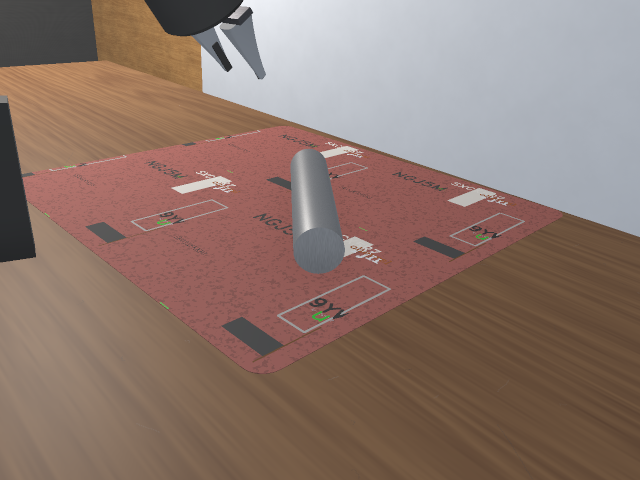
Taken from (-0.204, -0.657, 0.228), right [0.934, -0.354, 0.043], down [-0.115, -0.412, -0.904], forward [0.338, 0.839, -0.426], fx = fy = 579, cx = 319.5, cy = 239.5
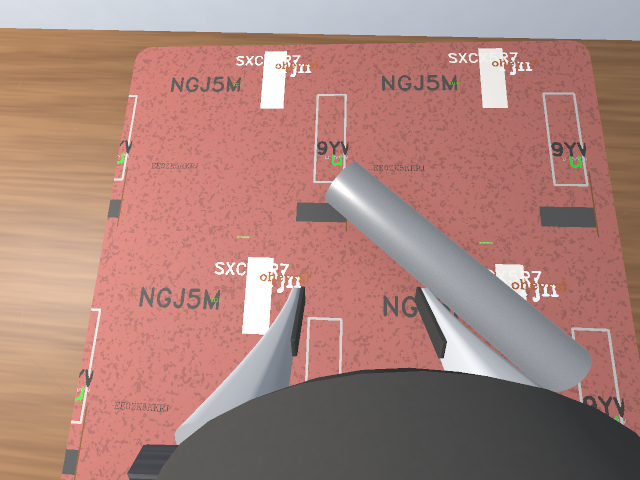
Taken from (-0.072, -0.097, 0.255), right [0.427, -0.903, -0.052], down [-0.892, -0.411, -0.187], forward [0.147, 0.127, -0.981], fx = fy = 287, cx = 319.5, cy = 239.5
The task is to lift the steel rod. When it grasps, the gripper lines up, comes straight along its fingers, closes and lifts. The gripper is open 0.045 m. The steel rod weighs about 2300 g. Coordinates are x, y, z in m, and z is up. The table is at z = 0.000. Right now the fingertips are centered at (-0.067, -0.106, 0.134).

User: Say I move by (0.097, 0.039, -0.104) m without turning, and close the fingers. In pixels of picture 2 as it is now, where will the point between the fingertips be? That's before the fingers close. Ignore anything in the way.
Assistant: (353, 166)

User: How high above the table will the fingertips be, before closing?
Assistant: 0.030 m

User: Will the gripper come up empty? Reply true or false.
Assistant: true

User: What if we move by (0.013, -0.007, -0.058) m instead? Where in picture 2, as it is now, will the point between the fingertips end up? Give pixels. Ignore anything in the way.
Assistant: (370, 279)

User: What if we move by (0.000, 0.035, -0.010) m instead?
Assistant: (287, 260)

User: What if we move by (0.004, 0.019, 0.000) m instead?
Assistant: (322, 265)

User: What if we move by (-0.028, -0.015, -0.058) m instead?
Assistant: (356, 349)

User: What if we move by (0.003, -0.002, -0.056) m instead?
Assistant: (357, 291)

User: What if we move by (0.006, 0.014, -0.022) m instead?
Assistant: (334, 271)

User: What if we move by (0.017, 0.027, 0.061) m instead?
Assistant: (303, 171)
